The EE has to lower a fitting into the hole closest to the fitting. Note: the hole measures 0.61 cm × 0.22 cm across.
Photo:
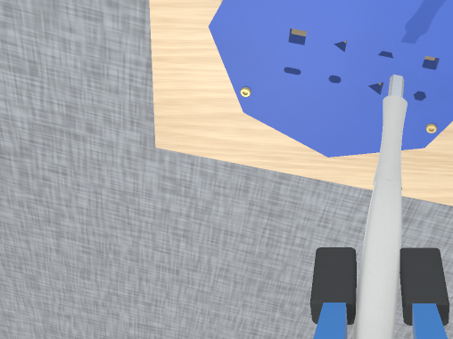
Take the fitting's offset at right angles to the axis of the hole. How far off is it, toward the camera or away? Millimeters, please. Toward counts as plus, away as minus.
-1.5 mm
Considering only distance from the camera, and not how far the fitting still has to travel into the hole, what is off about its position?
It is too far from the camera
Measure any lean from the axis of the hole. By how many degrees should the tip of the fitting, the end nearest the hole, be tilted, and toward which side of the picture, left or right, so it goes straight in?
5° to the left
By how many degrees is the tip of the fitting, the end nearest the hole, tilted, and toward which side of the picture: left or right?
5° to the right
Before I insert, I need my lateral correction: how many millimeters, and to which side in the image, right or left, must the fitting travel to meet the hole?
4.0 mm, left
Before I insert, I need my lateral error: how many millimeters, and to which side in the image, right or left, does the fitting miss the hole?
4.0 mm, right
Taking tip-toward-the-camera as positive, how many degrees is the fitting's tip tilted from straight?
8 degrees
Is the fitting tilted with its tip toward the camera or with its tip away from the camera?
It's tilted 8° with its tip toward the camera.
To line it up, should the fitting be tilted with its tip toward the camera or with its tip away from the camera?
Tilt it 8° with its tip away from the camera.
